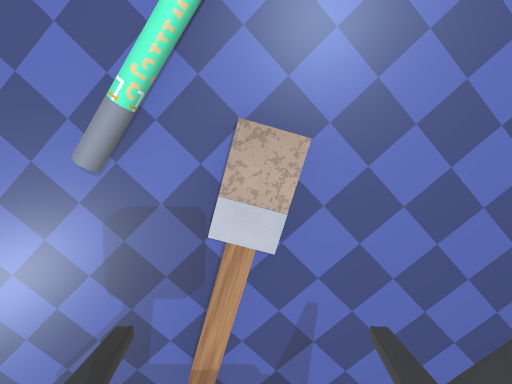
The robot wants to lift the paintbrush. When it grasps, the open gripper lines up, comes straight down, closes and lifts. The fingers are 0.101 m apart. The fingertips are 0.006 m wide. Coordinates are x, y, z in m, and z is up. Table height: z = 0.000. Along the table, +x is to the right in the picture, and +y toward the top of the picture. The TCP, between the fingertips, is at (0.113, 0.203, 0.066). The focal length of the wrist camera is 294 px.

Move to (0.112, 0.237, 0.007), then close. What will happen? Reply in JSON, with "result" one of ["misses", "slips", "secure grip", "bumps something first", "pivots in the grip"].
{"result": "secure grip"}

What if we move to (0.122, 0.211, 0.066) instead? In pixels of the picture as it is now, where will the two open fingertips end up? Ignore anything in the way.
(153, 314) and (392, 315)

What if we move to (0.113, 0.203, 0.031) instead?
(159, 285) and (344, 285)

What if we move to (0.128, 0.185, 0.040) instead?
(185, 324) and (375, 325)

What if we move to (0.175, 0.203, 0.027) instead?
(273, 279) and (452, 280)

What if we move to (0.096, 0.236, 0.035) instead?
(117, 231) and (318, 232)
